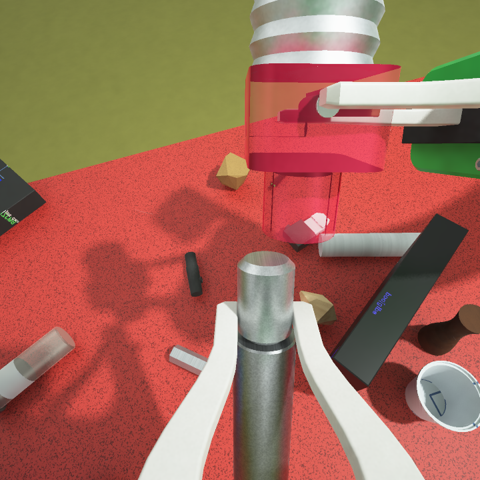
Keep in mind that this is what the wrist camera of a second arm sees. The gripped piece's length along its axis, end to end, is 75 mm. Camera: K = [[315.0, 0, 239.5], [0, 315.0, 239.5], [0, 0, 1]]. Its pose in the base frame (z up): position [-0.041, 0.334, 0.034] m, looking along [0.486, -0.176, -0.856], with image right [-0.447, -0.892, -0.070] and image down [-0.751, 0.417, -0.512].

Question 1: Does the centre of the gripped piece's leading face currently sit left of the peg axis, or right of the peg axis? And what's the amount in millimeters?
Right, 9.3 mm
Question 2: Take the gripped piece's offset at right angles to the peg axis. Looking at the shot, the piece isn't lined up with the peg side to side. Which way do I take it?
Left
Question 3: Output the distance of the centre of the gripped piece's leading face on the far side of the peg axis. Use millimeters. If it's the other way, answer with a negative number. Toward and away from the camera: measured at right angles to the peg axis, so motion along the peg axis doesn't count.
+12.6
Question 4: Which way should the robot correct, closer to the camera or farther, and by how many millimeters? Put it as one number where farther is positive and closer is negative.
-12.6 mm
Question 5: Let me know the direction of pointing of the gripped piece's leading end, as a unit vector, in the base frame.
[-0.52, 0.33, -0.79]
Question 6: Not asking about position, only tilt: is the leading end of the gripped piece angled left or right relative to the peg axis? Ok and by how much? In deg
Left, 1 degree
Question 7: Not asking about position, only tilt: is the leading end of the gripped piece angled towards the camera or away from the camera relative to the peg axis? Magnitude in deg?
Away, 5 degrees
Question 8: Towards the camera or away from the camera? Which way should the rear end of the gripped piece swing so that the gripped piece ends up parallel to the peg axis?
Away
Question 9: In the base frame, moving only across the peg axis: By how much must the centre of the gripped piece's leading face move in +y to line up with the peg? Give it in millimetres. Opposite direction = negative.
+13.1
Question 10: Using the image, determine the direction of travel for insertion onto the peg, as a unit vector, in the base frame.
[-0.58, 0.35, -0.74]
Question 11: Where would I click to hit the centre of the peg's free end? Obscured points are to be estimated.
(266, 258)
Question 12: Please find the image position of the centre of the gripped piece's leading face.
(297, 231)
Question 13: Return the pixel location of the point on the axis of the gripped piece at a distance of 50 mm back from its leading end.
(311, 55)
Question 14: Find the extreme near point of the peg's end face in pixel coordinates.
(264, 266)
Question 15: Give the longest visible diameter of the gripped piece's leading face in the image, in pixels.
72 px
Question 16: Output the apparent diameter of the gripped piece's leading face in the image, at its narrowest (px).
24 px
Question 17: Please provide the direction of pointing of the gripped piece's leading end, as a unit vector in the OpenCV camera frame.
[-0.01, 0.93, 0.37]
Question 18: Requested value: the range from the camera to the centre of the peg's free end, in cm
9.4 cm
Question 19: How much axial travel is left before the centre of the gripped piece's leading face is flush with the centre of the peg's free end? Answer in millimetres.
5.4 mm
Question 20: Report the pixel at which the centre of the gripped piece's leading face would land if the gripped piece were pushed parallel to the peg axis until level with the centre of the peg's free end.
(296, 246)
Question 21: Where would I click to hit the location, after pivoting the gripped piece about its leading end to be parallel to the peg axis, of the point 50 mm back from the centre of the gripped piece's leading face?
(307, 59)
